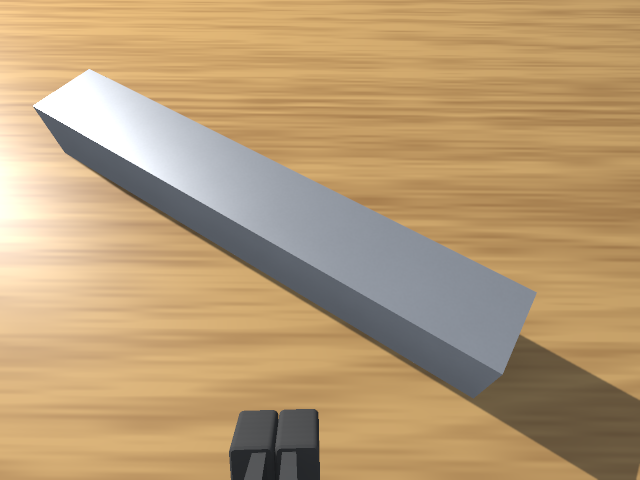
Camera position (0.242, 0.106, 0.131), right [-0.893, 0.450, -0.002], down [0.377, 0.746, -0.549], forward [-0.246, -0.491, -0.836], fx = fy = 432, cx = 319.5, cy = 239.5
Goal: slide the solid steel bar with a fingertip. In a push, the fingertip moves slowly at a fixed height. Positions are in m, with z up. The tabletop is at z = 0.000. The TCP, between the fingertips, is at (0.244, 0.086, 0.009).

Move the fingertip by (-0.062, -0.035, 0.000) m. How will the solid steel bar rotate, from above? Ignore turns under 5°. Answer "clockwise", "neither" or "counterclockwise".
counterclockwise
